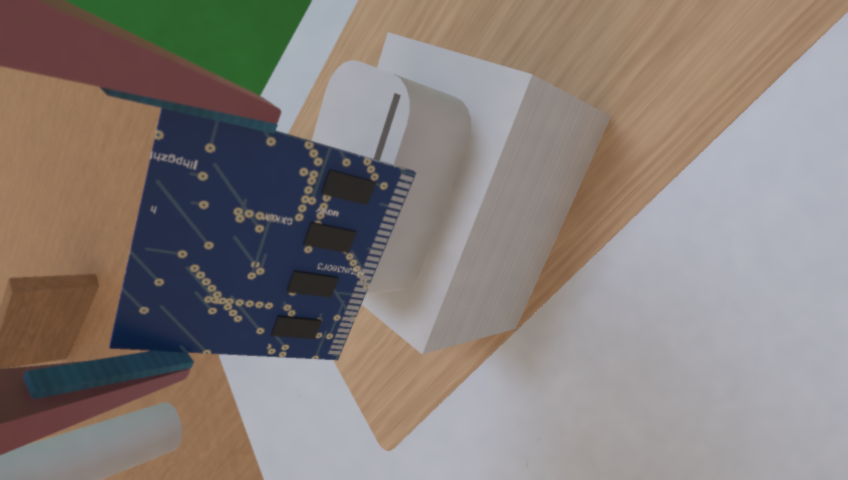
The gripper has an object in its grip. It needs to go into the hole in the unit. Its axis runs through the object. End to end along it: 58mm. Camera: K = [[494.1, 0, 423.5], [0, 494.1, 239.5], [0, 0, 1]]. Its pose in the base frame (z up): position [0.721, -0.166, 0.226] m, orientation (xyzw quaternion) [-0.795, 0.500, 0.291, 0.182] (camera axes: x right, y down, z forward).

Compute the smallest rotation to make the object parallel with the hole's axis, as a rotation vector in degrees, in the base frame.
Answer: [21, -2, 0]
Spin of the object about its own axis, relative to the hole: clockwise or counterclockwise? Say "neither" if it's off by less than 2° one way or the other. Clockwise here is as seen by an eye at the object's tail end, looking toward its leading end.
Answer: Clockwise
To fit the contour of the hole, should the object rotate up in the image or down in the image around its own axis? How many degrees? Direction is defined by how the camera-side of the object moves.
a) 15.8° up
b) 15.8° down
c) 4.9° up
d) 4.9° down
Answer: c
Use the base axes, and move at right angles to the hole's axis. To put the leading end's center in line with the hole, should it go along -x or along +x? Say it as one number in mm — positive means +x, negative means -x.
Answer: +14.9
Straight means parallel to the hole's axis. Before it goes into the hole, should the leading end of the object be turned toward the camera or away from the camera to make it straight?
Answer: away
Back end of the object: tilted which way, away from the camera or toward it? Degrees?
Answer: Away from the camera, 18.3°
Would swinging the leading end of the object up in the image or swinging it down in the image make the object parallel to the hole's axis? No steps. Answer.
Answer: Up
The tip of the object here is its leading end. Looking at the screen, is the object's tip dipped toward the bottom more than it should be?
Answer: Yes
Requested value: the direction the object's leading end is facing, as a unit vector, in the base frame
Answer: [-0.03, -0.35, -0.94]
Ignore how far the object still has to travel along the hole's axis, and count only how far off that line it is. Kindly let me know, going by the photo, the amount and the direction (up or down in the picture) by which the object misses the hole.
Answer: Down, 24.1 mm
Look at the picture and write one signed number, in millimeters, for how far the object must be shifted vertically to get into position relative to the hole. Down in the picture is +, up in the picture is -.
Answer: -24.1 mm
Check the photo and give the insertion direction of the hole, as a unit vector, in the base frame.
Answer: [0.00, 0.00, -1.00]
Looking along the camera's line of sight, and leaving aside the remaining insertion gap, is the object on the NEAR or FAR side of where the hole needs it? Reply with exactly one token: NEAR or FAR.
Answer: NEAR
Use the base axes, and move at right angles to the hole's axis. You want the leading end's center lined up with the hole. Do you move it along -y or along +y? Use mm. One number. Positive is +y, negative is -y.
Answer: +25.8
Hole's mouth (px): (366, 190)
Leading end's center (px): (373, 272)
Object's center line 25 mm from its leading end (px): (284, 258)
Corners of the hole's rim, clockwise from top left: (394, 92), (400, 95), (341, 278), (336, 274)
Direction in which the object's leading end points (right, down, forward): [0.84, 0.17, 0.52]
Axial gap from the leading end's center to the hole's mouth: 13.2 mm
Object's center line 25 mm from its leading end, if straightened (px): (297, 277)
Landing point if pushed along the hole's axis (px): (406, 269)
